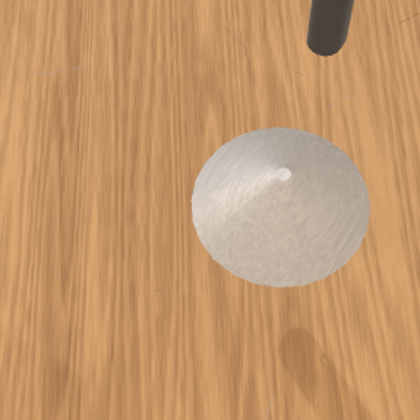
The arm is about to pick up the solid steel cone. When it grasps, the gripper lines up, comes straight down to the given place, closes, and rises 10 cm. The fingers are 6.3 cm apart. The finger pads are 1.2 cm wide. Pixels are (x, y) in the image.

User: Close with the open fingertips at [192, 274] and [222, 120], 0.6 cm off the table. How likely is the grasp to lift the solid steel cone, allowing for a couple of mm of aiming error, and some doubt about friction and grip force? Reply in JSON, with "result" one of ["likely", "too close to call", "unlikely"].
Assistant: {"result": "unlikely"}
